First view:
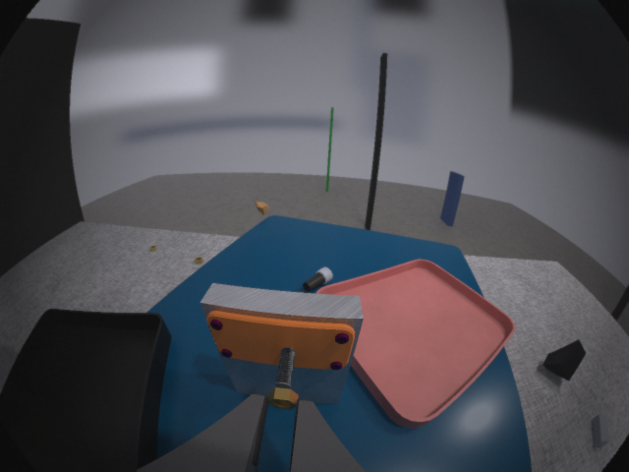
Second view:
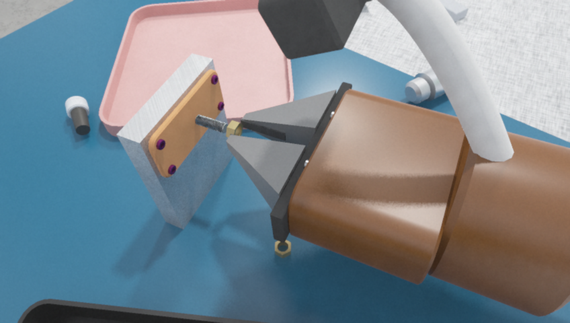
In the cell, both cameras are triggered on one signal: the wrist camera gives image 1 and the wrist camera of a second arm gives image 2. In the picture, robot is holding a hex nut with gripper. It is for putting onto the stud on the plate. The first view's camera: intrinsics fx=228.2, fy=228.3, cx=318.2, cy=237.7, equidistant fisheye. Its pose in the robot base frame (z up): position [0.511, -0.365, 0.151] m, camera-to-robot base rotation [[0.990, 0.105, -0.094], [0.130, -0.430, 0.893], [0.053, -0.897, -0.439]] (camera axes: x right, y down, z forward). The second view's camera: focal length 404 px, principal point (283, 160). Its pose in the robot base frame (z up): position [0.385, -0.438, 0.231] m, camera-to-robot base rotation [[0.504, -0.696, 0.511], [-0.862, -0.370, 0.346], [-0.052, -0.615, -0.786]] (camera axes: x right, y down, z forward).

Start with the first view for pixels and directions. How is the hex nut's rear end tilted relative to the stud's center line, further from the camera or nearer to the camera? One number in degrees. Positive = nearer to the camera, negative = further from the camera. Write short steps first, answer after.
If it were straight, the hex nut would be seen about 66° from end-on
It's seen about 66° from end-on
Its rear end leans 66 - 66 = 0°
So: 0

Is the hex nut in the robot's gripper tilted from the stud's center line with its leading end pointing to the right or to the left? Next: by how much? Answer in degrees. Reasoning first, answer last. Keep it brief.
Leading end at (284, 393)
10 mm back along its center line: (280, 415)
If it were straight, that would be at (280, 415)
The difference has a component of 0.0 px to the right
At about 2.8 px/mm, that's 0.0 / 2.8 = 0.0 mm
Its rear end leans asin(0.0 / 10) = 0° that way
So: 0°
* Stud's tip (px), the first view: (282, 386)
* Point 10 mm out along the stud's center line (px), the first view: (279, 408)
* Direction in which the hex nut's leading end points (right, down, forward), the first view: [0.04, -0.44, 0.90]
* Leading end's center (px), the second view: (230, 129)
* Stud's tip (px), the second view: (225, 128)
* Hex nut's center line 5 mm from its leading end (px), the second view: (238, 132)
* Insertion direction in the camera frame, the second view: [-0.91, -0.30, 0.30]
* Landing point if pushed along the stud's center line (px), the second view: (226, 128)
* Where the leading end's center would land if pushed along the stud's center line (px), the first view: (284, 387)

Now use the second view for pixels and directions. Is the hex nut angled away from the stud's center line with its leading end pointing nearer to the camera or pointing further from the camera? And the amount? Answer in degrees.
0°
